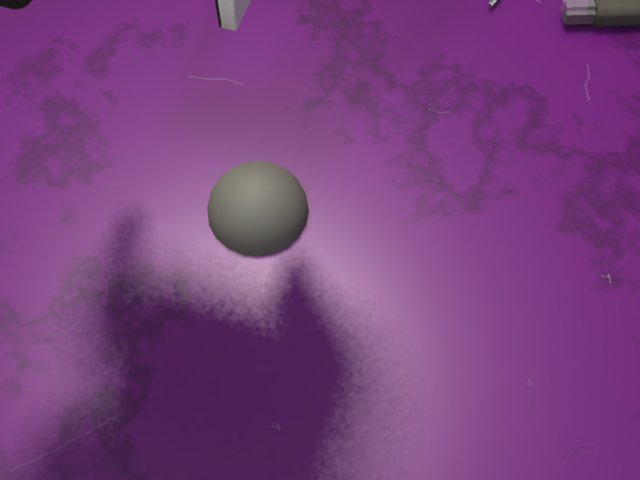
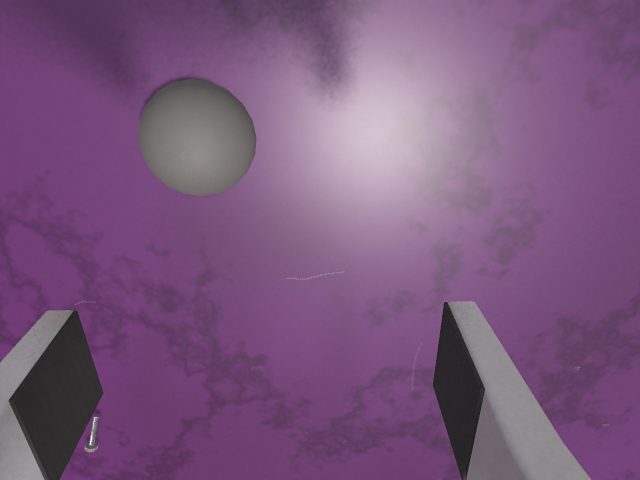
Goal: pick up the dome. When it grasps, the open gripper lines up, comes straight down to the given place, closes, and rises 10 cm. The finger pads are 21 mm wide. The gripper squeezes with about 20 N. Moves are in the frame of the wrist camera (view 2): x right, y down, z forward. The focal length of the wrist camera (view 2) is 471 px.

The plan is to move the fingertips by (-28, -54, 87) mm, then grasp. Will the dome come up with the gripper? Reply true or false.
false

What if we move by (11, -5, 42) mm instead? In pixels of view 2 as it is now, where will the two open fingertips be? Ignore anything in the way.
(204, 299) and (440, 294)
